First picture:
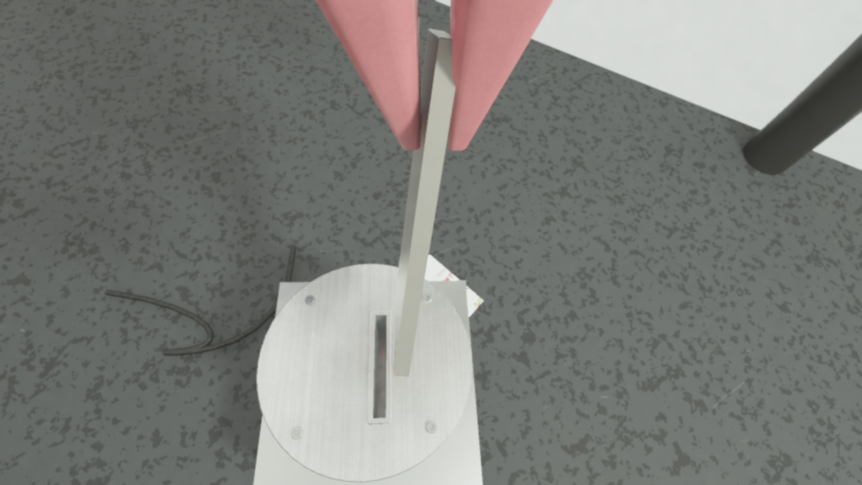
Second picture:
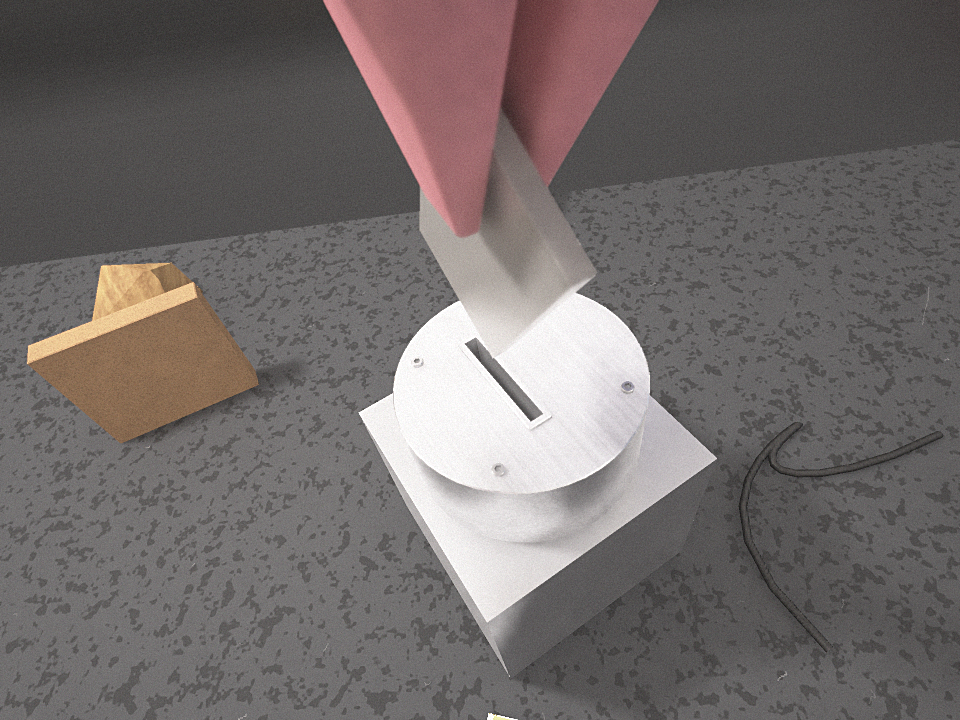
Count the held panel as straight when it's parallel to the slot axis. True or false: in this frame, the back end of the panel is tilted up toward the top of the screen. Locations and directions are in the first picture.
True
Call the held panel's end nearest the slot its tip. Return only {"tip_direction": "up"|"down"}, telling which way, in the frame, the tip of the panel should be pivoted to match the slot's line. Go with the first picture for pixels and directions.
{"tip_direction": "up"}
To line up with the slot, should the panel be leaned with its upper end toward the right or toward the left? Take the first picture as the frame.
Its upper end should be leaned toward the left.
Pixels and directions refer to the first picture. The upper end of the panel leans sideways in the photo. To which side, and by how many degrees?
Right, 5°
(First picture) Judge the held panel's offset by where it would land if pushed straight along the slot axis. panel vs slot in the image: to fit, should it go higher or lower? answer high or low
low
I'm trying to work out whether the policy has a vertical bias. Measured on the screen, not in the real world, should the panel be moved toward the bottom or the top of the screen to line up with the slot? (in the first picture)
Bottom
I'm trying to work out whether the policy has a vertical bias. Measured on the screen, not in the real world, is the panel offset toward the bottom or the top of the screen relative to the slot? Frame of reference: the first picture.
Top
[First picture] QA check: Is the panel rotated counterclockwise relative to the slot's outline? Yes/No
No
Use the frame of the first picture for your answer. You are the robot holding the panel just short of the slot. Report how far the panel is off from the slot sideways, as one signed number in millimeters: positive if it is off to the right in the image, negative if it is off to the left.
+8.9 mm
